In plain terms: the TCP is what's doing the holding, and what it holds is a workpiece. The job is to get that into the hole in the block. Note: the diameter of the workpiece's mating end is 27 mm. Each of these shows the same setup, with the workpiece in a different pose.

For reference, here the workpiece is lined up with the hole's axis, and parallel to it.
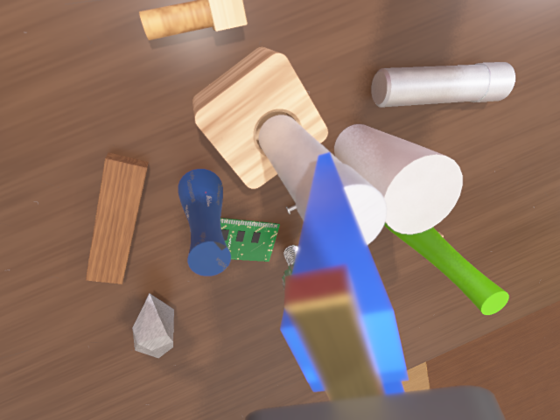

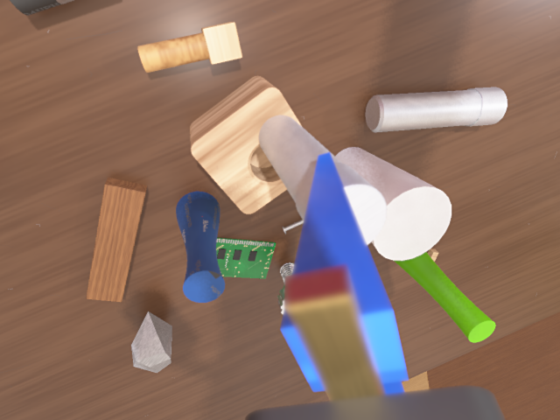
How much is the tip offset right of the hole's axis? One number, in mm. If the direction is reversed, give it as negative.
5

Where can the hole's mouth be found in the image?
[272, 163]

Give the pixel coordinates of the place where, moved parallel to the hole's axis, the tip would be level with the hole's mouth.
[279, 135]

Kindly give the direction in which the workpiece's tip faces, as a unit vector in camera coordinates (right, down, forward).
[-0.25, -0.48, 0.84]

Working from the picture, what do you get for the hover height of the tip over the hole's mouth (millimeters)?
0 mm

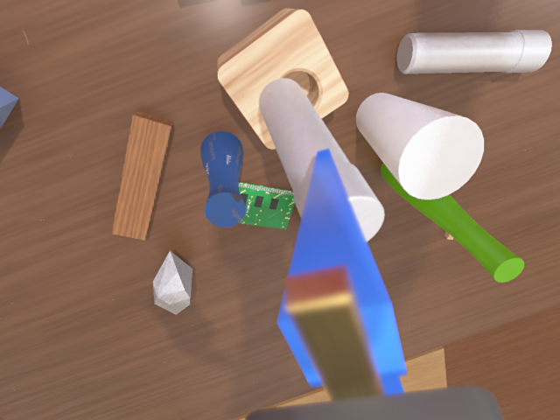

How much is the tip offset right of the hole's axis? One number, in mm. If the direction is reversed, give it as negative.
-15

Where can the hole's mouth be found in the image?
[298, 94]

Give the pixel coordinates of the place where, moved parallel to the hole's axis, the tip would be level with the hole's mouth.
[275, 92]

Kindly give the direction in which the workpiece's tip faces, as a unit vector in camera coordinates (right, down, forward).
[-0.23, -0.67, 0.70]

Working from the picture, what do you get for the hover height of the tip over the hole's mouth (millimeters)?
18 mm
